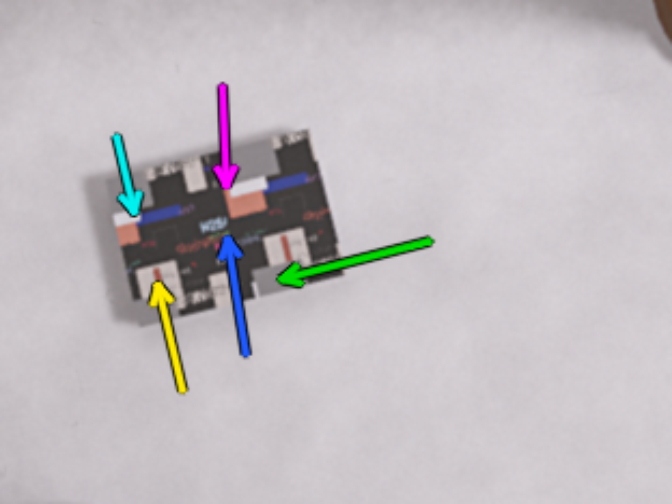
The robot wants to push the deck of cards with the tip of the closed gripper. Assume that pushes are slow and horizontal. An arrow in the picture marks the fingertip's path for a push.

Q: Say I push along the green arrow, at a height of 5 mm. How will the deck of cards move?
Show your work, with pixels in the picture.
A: The push goes from (429, 241) to (281, 279).
In the picture, it goes mostly left.
The center of mass is at (226, 227).
The push's line passes below the center of mass.
Pushing left, below the center of mass, turns it clockwise.
Answer: It slides, and turns clockwise by about 20° (seen from above).
